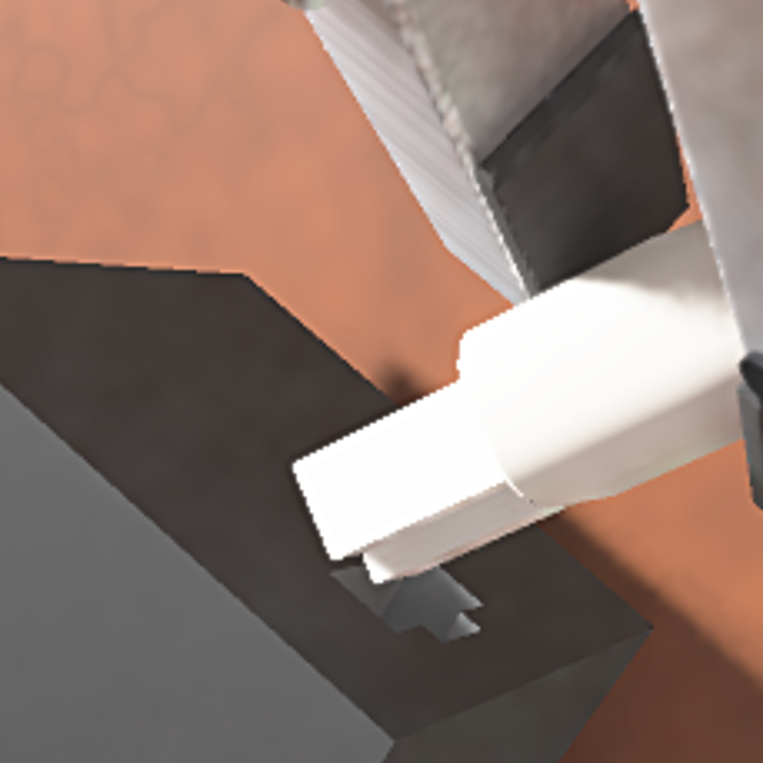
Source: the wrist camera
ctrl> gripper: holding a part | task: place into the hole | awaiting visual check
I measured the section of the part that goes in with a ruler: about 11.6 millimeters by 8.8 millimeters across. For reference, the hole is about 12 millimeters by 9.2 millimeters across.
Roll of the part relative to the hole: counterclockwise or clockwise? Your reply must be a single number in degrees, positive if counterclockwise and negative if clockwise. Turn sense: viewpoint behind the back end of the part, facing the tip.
0
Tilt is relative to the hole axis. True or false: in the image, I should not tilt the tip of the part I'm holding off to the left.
True
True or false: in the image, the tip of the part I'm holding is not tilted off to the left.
False
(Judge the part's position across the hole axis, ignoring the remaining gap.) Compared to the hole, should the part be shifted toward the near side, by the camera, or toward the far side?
Toward the far side, 9.5 mm.
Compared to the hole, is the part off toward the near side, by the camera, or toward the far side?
Toward the near side, 9.5 mm.
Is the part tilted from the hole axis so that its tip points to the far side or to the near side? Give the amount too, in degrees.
far side, 12°
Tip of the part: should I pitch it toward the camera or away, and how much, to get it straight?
Toward, 12°
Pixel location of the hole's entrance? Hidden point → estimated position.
(409, 589)
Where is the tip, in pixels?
(363, 505)
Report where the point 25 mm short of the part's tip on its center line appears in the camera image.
(671, 358)
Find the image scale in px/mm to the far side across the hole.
6.0
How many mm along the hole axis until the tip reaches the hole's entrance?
8.9 mm
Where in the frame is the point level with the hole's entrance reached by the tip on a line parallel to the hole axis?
(305, 602)
